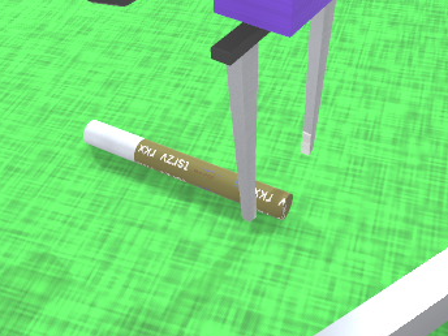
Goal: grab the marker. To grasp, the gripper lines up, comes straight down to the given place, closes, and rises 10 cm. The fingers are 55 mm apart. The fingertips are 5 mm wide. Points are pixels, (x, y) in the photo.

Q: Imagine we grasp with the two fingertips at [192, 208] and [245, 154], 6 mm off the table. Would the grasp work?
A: Yes
